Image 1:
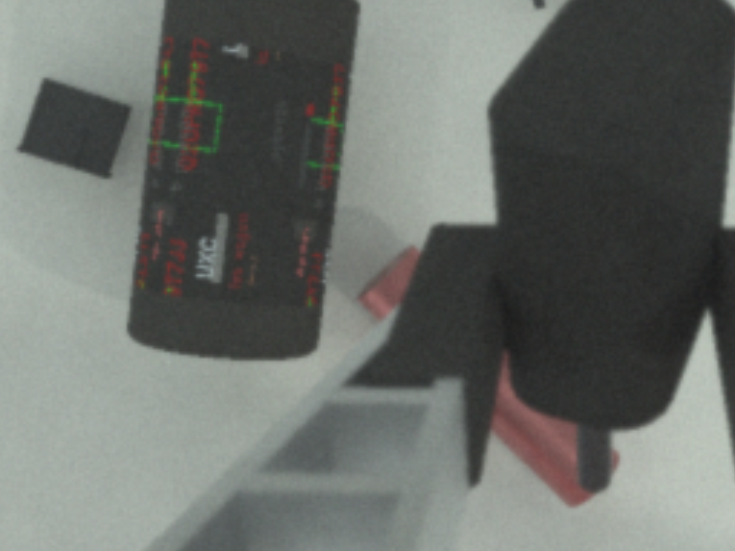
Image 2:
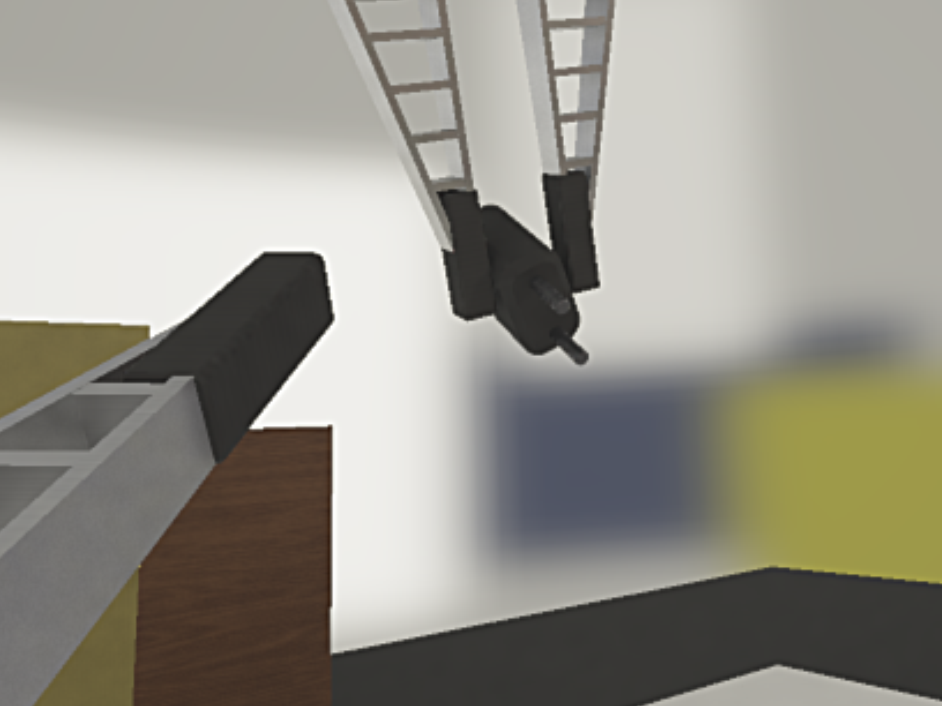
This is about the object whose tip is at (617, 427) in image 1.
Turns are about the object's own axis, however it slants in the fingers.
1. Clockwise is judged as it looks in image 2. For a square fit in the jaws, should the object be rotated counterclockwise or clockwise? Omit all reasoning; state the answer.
Clockwise
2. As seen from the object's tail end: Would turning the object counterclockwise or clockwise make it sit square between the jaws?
Counterclockwise
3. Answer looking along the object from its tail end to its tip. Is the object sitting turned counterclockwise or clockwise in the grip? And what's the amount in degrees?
Clockwise, 18°
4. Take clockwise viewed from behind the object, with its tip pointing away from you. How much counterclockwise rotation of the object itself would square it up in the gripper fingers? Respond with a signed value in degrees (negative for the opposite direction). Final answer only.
18
